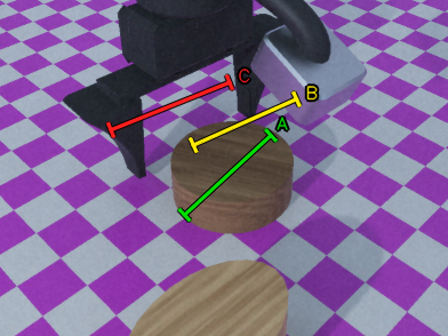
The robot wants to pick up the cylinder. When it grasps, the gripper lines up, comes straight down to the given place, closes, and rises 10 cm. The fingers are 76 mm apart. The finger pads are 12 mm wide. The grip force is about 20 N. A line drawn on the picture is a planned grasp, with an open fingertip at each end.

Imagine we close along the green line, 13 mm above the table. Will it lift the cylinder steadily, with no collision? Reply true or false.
true
